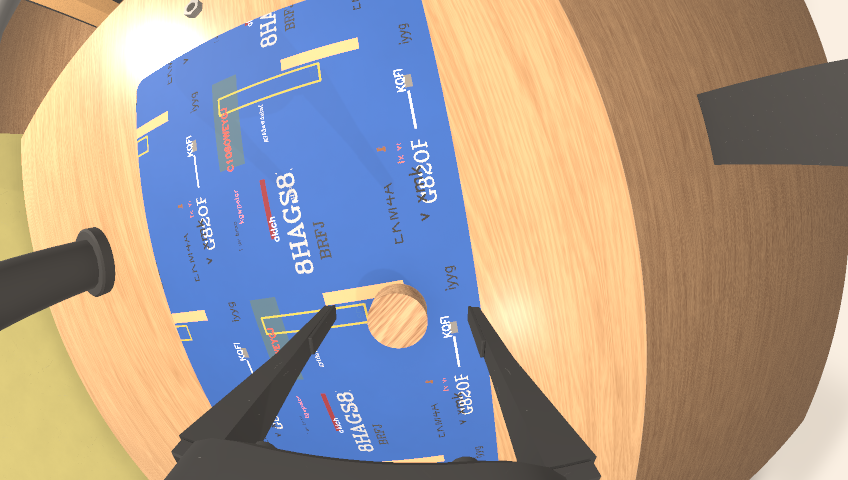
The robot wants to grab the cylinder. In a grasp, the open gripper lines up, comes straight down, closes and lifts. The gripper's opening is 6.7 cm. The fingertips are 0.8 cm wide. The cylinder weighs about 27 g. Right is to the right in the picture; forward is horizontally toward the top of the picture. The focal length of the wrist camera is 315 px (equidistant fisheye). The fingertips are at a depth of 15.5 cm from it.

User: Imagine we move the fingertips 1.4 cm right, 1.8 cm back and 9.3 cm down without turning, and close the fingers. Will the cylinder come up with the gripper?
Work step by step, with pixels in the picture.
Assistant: Open fingertips: (384, 289) and (467, 289)
Their height above the table: 1.2 cm
Way in: a finger hits the cylinder at (381, 299).
Answer: No

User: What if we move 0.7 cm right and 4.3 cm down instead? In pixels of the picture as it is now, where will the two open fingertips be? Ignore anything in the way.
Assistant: (363, 286) and (468, 287)

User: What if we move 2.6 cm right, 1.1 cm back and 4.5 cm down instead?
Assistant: (394, 302) and (496, 301)

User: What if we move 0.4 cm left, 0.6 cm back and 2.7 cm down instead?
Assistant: (341, 304) and (454, 305)

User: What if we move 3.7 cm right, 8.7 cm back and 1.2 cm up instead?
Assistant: (410, 451) and (521, 445)

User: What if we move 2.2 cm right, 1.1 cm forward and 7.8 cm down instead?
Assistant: (392, 258) and (483, 258)

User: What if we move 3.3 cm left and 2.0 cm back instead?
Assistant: (283, 342) and (402, 348)

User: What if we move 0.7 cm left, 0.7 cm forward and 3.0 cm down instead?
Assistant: (336, 281) and (448, 282)

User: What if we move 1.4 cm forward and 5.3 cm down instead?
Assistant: (355, 262) and (456, 263)
